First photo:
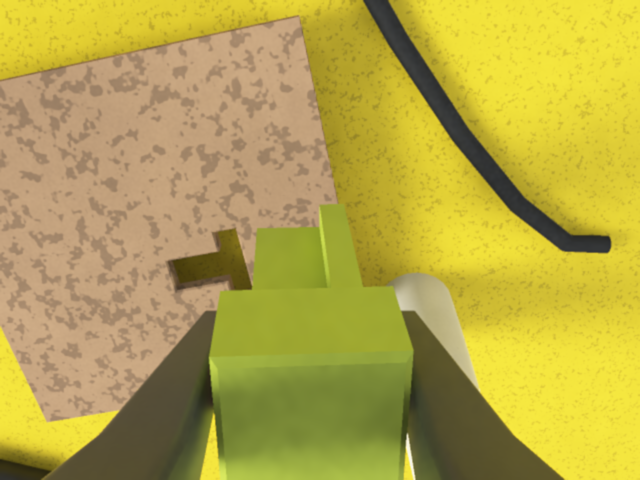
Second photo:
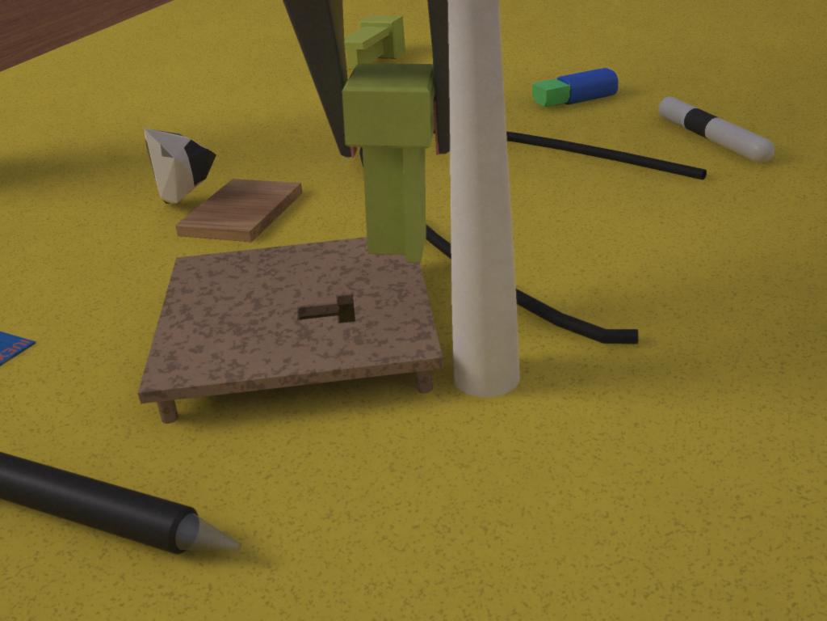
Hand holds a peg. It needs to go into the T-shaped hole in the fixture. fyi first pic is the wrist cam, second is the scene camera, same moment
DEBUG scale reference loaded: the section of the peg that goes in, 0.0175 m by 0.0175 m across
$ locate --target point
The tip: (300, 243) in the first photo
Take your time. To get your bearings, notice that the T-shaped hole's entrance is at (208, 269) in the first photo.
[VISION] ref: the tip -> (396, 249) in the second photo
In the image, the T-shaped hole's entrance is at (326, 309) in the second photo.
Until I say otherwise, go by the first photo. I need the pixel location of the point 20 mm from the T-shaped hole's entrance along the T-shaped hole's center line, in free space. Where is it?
(193, 314)
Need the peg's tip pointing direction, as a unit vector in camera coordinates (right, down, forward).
[-0.05, -0.43, 0.90]
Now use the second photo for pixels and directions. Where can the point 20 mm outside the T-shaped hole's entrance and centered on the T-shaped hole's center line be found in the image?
(318, 253)
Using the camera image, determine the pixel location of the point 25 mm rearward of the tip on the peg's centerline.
(394, 177)
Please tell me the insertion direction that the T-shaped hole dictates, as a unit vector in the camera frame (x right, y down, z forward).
[0.07, 0.86, 0.50]
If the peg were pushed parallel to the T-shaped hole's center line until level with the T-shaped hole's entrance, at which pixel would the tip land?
(399, 288)
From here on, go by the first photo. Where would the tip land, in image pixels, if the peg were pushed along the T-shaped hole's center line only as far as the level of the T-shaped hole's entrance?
(302, 216)
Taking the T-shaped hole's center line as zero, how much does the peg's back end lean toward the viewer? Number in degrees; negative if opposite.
0
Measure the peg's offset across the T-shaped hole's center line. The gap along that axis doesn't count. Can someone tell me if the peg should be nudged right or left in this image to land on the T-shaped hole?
It should be nudged left.
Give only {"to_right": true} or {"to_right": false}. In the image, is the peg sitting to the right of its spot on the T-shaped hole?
{"to_right": true}
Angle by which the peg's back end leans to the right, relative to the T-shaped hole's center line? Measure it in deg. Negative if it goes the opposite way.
3
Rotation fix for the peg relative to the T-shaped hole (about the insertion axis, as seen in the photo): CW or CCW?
CCW
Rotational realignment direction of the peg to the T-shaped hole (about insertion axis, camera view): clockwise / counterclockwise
counterclockwise
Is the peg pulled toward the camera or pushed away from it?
pulled
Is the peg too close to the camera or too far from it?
Too close
